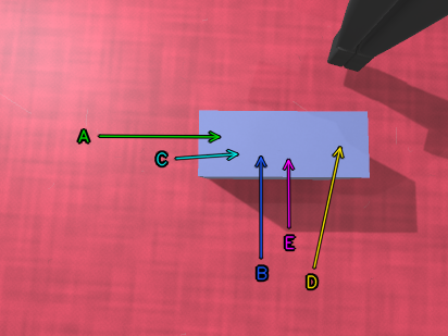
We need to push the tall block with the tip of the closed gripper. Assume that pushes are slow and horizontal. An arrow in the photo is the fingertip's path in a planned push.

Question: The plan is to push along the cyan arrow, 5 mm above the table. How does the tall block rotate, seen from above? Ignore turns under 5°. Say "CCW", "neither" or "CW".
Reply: neither
